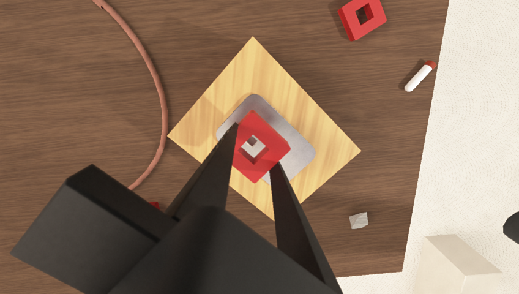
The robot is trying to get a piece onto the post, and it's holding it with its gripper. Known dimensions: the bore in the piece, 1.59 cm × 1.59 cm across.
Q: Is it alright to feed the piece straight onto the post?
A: Yes. It's lined up and straight, so slide it straight on.
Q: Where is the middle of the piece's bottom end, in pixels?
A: (253, 143)
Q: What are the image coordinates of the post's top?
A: (251, 141)
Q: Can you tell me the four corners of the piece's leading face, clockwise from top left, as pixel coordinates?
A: (252, 108), (288, 142), (254, 175), (217, 145)
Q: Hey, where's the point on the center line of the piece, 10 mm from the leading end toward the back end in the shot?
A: (253, 148)
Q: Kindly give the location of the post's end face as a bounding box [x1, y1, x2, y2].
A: [246, 135, 257, 146]
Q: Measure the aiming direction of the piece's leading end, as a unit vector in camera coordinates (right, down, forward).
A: [-0.03, -0.32, 0.95]
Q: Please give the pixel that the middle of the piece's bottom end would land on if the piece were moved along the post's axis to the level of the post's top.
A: (253, 140)
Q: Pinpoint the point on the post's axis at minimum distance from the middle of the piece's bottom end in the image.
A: (251, 144)
